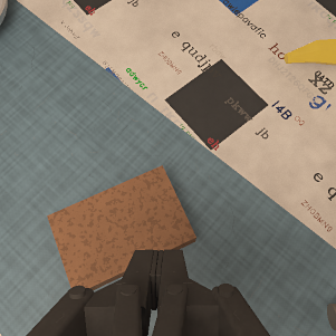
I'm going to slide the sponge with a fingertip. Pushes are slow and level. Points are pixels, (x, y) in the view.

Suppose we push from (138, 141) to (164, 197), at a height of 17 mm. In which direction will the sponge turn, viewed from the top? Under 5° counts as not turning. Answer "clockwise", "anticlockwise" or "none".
clockwise
